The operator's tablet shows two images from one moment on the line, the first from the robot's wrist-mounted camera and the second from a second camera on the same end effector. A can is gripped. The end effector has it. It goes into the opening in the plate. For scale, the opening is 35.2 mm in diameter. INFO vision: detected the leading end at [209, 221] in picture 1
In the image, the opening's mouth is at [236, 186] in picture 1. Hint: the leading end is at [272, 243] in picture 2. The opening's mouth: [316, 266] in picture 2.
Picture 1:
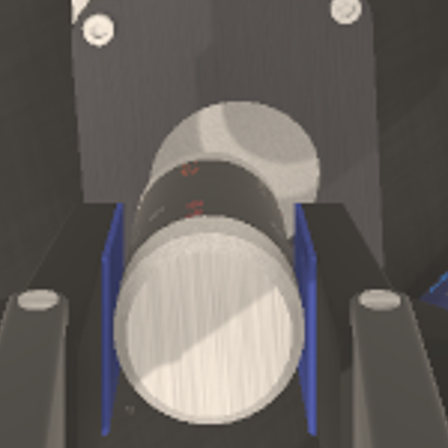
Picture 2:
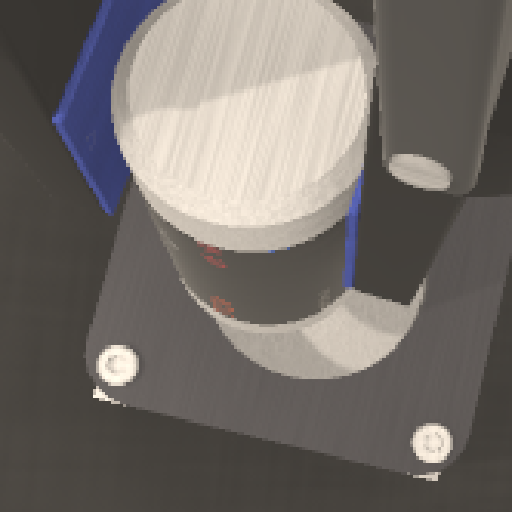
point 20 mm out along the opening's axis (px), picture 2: [323, 245]

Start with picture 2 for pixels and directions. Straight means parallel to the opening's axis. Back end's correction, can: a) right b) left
a
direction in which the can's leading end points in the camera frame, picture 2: [-0.05, 0.26, 0.97]

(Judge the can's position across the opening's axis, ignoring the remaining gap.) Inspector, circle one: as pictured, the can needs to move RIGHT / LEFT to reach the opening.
Right

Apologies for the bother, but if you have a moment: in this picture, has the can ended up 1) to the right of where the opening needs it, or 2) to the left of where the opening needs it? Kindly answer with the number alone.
2
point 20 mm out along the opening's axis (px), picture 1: [249, 229]
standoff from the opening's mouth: 14.2 mm

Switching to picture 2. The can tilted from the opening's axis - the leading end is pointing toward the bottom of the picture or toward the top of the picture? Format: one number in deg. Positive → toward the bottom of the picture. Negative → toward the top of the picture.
8
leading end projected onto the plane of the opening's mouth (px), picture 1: [202, 191]
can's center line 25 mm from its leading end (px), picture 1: [209, 269]

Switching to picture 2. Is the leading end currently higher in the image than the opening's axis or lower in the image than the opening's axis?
higher

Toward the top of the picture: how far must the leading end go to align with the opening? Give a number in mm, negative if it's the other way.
-1.2
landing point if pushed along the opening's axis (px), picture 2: [271, 258]
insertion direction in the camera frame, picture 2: [-0.11, 0.12, 0.99]
